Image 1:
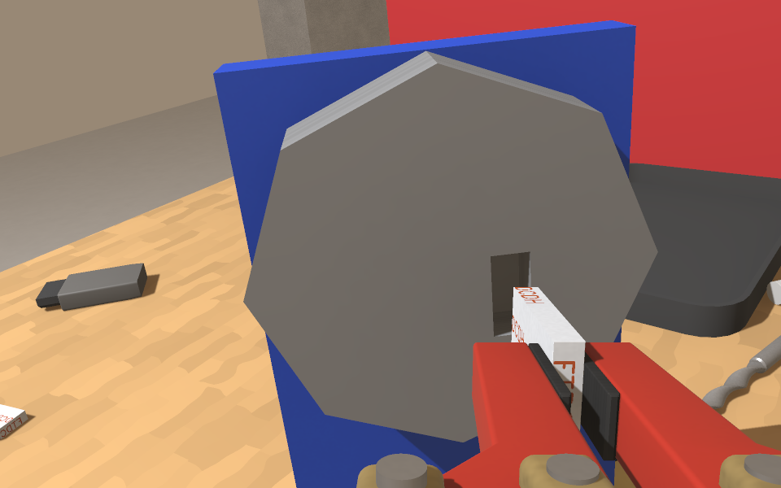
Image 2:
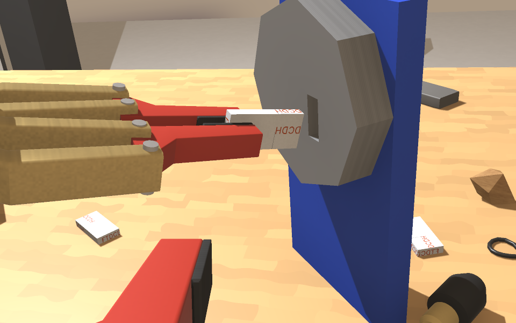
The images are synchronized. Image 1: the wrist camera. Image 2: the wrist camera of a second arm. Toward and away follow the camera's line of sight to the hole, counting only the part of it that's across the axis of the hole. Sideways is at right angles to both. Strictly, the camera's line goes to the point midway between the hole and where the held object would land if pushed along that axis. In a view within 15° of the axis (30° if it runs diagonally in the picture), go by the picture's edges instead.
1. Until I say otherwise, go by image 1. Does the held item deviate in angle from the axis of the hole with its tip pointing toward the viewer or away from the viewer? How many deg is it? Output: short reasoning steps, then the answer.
If it were straight, the held item would be seen about 34° from end-on
It's seen about 21° from end-on
Its back end leans 34 - 21 = 13° toward the viewer, so its tip points away from the viewer
Answer: away, 13°
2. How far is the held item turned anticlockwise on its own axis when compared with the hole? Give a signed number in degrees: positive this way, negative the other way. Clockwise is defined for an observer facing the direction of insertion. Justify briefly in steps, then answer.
Across its tip, its midline runs from [512, 325] to [536, 325]
Matched to the hole, that would run from [512, 326] to [536, 323]
So it's rolled about 6° clockwise
Answer: -6
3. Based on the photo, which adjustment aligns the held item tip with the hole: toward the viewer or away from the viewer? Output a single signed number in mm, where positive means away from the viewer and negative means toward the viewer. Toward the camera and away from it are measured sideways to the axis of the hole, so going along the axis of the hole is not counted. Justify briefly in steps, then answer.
Image 1: tip at [524, 325], hole at [511, 295]
Image 2: tip at [297, 128], hole at [312, 118]
Let g be the gap along the axis, d the offset away from image 1's camera, and s the offset to the right in image 1
s ≈ -0.4 mm
In image 1 it looks 5.8 mm out along the axis: 0.52 g + 0.86 d = 5.8
In image 2 it looks 6.6 mm out along the axis: 0.87 g + 0.03 d - 0.49 s = 6.6
Solving: g = 7.3 mm, d = 2.3 mm
Answer: -2.3
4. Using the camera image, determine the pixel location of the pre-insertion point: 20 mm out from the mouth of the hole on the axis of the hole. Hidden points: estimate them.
[540, 351]
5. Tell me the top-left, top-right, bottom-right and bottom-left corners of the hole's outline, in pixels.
[490, 256], [530, 251], [531, 332], [493, 336]
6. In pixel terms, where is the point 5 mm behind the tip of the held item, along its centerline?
[529, 333]
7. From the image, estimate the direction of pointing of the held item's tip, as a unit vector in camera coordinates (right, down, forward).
[0.00, -0.19, 0.98]
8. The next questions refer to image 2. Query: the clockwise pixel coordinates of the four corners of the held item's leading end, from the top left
[298, 109], [304, 113], [296, 148], [291, 143]
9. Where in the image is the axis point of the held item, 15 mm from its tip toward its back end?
[262, 129]
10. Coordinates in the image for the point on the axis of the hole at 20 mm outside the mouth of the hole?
[267, 130]
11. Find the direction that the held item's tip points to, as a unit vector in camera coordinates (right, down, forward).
[0.90, -0.04, 0.43]
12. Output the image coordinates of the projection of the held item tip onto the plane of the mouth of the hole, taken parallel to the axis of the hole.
[313, 124]
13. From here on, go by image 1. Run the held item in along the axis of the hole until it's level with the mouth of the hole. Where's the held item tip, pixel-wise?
[514, 306]
